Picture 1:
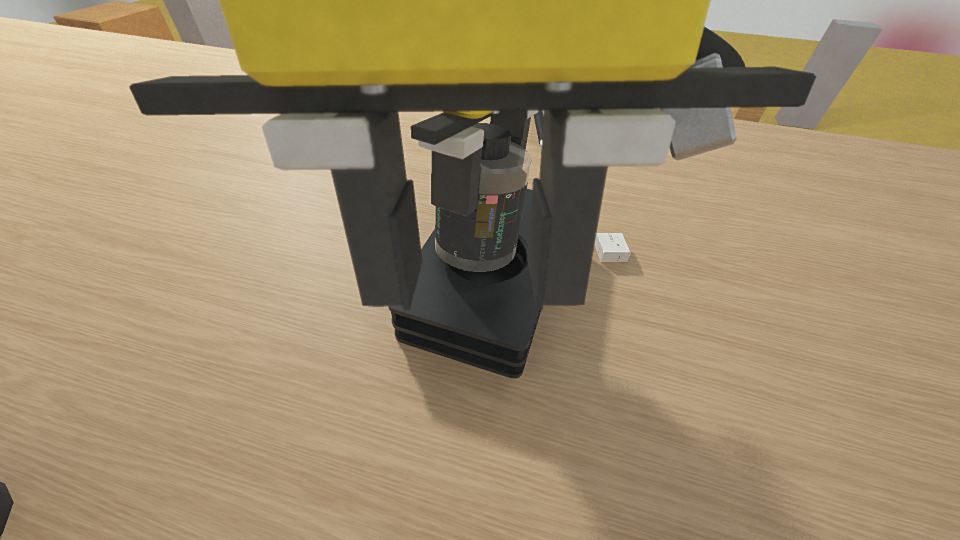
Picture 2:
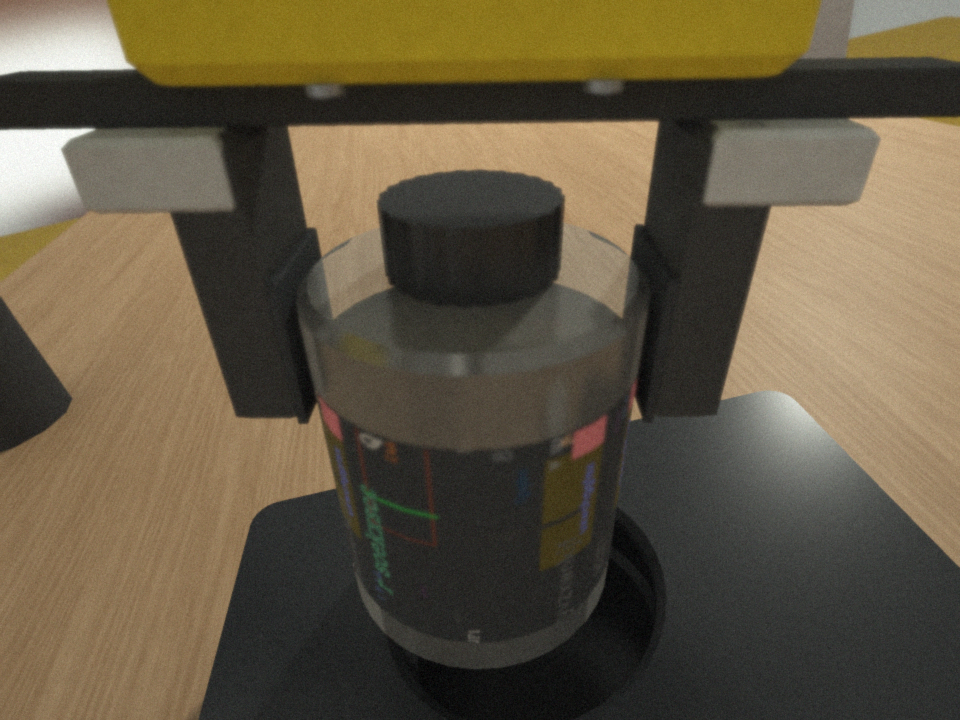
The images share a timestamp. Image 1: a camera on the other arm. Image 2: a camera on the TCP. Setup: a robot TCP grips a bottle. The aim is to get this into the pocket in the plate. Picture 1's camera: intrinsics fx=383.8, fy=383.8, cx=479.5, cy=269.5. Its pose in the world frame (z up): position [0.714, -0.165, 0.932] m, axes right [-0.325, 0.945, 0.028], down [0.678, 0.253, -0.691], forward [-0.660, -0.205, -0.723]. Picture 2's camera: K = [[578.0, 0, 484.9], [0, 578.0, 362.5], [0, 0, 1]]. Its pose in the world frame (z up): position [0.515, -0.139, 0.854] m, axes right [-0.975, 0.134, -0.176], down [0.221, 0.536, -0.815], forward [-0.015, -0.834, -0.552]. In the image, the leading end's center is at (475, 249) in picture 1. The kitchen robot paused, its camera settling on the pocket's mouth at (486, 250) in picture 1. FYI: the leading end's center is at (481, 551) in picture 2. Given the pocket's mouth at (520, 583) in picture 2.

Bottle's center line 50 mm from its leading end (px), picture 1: (481, 184)
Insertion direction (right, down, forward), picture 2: [0.18, 0.81, 0.55]

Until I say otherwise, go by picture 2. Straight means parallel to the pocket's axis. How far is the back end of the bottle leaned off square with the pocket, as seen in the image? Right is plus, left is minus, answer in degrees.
9°

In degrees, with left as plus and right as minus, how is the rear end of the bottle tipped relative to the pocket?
-9°
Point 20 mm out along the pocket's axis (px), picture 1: (487, 230)

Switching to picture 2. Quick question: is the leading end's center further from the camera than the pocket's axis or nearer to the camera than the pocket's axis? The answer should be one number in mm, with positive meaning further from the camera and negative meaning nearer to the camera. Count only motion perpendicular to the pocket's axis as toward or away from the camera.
6.8
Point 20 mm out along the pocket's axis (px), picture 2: (507, 527)
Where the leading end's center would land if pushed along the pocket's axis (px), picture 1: (474, 255)
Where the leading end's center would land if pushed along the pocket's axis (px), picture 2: (486, 568)
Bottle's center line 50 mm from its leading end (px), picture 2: (476, 376)

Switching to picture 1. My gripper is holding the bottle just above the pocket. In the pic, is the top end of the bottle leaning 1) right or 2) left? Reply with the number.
1
